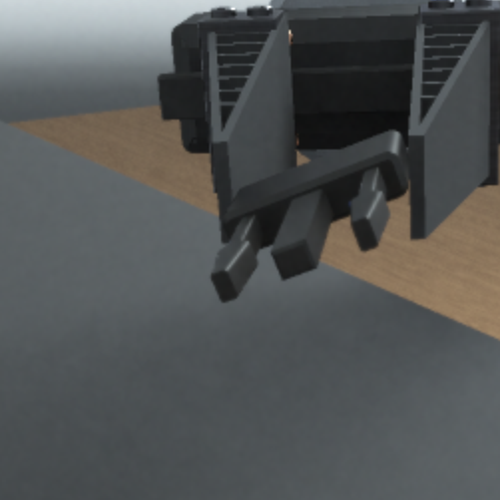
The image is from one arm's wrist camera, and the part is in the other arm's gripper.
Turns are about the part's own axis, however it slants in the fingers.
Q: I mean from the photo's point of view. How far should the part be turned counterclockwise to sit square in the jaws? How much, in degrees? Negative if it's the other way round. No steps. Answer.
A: -19
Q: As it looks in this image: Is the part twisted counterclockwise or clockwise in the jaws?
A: counterclockwise
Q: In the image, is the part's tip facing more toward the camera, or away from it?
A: toward
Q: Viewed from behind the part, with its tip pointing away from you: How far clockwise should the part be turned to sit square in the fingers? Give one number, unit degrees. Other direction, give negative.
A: -19
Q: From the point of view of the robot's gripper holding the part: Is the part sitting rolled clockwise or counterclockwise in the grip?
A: clockwise
